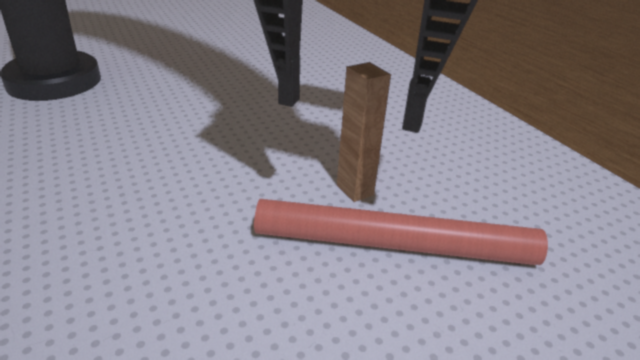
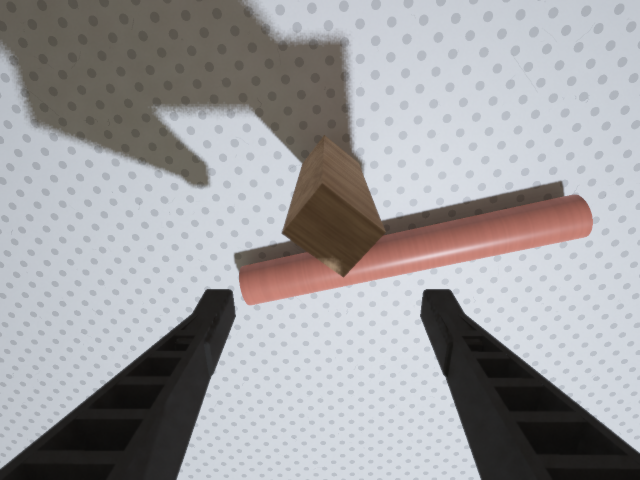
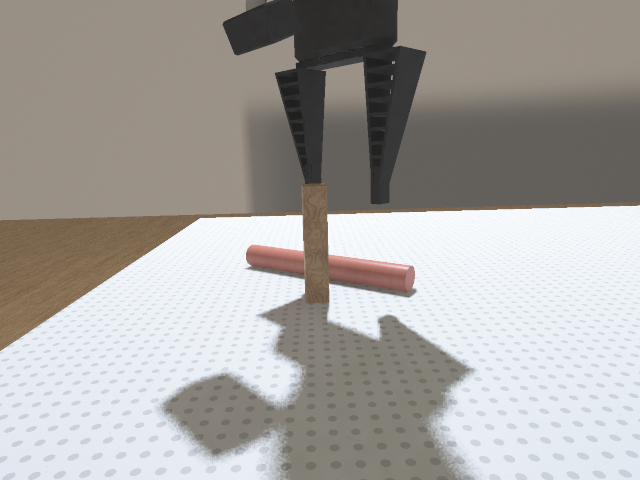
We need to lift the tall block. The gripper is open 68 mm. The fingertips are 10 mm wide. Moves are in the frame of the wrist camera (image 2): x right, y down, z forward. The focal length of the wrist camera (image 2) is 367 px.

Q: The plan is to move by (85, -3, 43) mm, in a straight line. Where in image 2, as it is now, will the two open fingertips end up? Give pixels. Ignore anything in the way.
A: (430, 281) and (572, 281)

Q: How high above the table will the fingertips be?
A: 39 mm

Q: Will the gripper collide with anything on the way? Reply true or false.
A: false

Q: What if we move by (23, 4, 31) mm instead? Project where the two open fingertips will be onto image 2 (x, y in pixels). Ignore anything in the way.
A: (300, 299) and (452, 299)
